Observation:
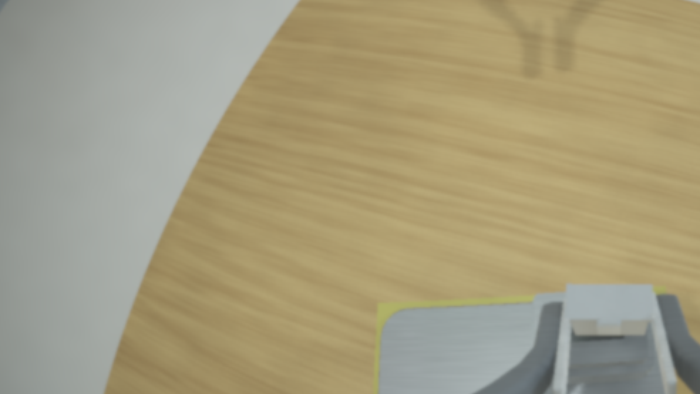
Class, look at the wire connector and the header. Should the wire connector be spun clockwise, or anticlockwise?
anticlockwise
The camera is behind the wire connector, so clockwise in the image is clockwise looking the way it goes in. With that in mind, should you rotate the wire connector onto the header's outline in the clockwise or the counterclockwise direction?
Rotate it in the counterclockwise direction.
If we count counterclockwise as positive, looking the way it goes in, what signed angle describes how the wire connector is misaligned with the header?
-4°
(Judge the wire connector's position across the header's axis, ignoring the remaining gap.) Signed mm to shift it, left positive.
4.8 mm
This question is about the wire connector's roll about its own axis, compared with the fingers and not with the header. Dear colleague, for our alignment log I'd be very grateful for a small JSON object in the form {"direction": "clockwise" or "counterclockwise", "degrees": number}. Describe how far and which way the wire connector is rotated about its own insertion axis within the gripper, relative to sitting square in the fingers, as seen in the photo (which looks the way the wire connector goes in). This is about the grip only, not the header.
{"direction": "clockwise", "degrees": 4}
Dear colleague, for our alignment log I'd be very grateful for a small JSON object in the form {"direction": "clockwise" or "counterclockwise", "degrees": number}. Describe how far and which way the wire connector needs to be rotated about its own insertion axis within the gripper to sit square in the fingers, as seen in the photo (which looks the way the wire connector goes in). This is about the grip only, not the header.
{"direction": "counterclockwise", "degrees": 4}
